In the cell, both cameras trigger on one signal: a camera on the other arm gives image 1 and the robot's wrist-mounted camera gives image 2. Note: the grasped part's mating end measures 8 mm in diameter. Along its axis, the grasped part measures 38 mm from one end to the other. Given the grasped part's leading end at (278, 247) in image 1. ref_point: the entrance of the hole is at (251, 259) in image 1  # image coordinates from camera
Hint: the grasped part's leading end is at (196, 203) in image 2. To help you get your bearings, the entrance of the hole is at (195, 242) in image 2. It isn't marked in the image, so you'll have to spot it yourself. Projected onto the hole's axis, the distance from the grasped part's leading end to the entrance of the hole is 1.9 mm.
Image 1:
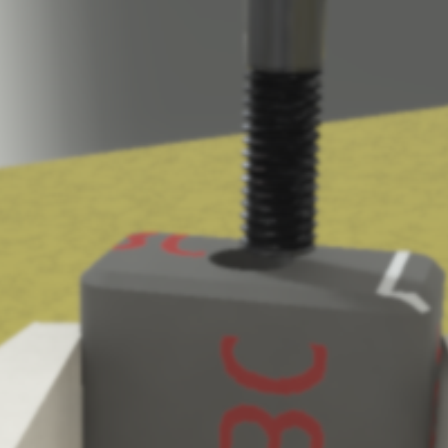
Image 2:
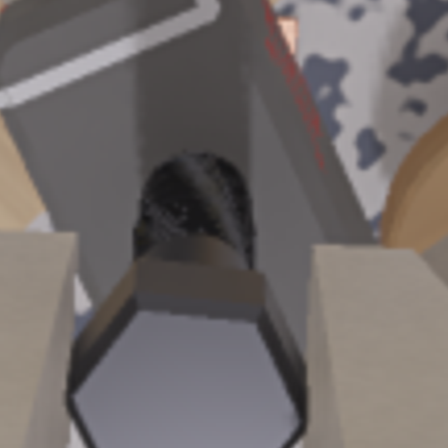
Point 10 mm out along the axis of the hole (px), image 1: (253, 163)
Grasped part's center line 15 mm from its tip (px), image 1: (282, 100)
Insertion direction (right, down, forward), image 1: [-0.01, 0.96, 0.28]
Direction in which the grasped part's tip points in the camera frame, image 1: [-0.02, 0.96, 0.28]
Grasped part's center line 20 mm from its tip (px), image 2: (191, 300)
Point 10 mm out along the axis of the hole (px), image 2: (192, 290)
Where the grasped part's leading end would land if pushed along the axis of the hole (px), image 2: (196, 195)
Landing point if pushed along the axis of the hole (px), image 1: (277, 265)

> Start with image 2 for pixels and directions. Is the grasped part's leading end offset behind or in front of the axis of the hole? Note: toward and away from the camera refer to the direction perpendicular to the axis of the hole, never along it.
In front

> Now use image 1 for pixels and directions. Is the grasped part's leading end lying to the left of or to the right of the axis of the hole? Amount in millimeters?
Right, 3 mm

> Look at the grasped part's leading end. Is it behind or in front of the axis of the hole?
In front

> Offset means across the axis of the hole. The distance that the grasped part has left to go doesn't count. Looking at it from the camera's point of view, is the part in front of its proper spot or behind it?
front
